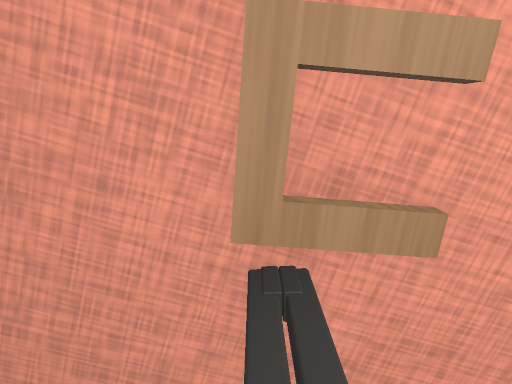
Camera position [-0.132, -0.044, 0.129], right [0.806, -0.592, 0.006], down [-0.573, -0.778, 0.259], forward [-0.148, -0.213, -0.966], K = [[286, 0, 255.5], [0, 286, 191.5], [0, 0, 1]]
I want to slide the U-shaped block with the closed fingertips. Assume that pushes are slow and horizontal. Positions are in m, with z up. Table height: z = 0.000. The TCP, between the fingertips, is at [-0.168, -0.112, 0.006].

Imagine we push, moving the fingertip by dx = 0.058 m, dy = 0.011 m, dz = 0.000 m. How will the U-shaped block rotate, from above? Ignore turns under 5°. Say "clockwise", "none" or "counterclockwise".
counterclockwise
